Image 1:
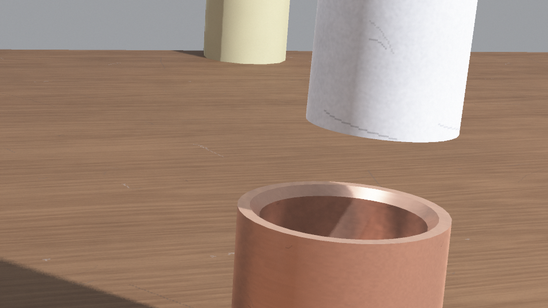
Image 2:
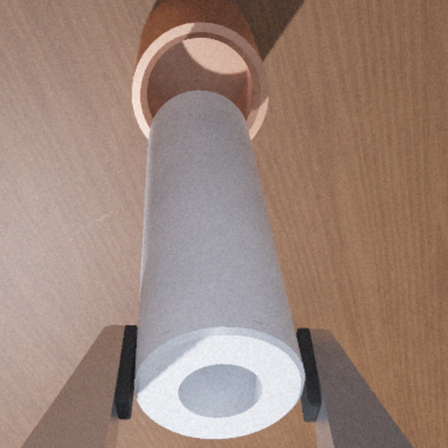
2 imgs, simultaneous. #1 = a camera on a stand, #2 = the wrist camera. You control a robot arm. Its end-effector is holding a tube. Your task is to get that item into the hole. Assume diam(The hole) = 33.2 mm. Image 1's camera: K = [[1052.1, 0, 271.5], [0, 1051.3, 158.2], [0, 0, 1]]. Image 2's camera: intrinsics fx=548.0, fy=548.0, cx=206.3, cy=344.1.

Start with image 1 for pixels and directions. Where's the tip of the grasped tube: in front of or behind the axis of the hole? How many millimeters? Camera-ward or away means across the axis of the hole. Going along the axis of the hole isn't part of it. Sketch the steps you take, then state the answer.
Image 1: leading end at (382, 124), hole at (344, 209)
Image 2: leading end at (199, 142), hole at (200, 99)
Let g be the gap along the axis, d the offset away from image 1's camera, and s the offset to the right in image 1
s ≈ 5.9 mm
In image 1 it looks 16.9 mm out along the axis: 0.96 g + 0.28 d = 16.9
In image 2 it looks -1.6 mm across the axis (right is positive): 0.97 d - 0.25 s = -1.6
Solving: g = 17.6 mm, d = -0.1 mm
So: In front, 0.1 mm
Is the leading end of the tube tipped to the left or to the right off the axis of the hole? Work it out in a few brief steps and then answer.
Leading end at (382, 124)
20 mm back along its center line: (394, 20)
If it were straight, that would be at (391, 20)
The difference has a component of 3.1 px to the right
At about 5.36 px/mm, that's 3.1 / 5.36 = 0.6 mm
Its tail end leans asin(0.6 / 20) = 2° that way, so its leading end points to the left
So: Left
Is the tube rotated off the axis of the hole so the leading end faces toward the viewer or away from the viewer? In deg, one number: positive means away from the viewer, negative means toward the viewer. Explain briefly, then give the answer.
If it were straight, the tube would be seen about 79° from end-on
It's seen about 79° from end-on
Its tail end leans 79 - 79 = 0°
So: 0
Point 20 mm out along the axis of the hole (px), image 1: (352, 110)
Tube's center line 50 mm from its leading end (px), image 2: (207, 242)
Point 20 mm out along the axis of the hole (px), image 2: (203, 125)
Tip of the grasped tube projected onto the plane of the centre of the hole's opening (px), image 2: (197, 118)
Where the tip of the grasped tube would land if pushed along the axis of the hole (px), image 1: (374, 212)
